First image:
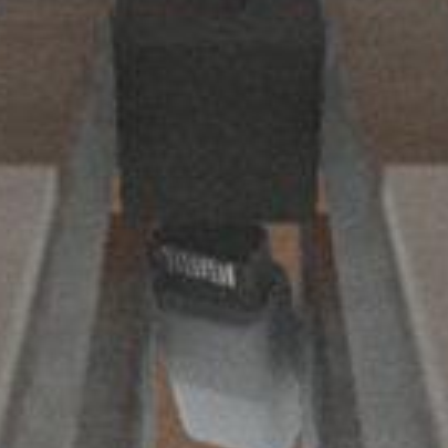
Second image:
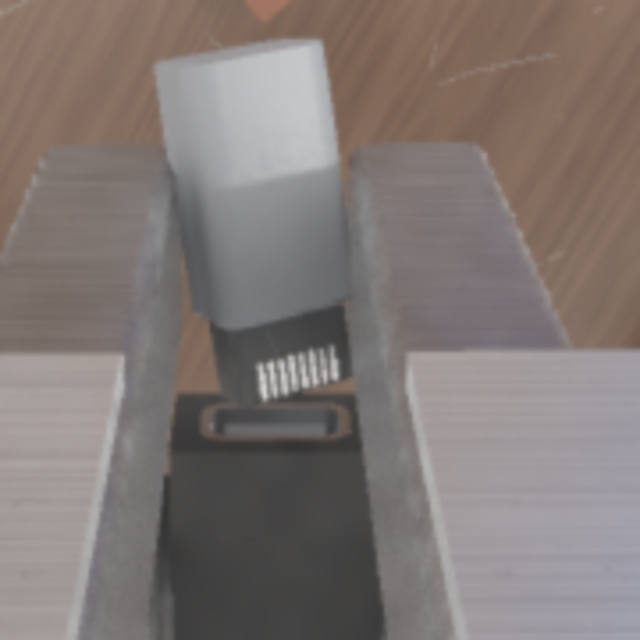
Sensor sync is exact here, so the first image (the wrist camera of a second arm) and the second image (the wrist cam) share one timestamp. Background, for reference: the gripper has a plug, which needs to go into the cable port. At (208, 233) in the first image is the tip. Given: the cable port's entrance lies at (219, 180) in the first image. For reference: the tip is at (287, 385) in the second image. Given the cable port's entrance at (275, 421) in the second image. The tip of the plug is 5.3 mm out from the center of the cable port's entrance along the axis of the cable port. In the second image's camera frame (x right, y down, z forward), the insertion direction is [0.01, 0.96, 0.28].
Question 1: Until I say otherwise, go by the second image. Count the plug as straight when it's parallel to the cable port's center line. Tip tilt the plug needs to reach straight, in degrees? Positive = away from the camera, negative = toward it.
+4.8°

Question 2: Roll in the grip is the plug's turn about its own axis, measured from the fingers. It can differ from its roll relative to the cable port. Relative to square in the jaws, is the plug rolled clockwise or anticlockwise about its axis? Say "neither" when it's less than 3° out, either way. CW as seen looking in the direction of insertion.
Anticlockwise

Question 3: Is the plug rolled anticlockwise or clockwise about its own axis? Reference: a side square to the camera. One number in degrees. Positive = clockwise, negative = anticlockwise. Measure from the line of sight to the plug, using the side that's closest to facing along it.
-22.9

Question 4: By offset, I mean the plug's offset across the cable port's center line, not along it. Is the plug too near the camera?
Yes

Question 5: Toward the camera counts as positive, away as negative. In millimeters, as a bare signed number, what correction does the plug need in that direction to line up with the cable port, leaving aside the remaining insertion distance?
-3.2

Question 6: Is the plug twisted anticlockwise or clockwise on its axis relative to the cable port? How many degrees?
Anticlockwise, 24.9°

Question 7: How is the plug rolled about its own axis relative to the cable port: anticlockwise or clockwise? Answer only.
Anticlockwise

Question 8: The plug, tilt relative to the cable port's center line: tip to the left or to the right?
Right

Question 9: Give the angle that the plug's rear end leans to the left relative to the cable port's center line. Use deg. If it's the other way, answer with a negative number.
8.0
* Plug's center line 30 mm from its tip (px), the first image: (242, 394)
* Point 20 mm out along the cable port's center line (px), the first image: (219, 306)
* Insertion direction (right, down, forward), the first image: [0.00, -0.84, -0.55]
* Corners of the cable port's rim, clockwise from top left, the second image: (211, 408), (338, 407), (342, 435), (209, 436)
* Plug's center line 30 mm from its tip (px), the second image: (243, 92)
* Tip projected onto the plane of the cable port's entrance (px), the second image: (287, 434)
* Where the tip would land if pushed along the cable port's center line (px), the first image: (208, 198)
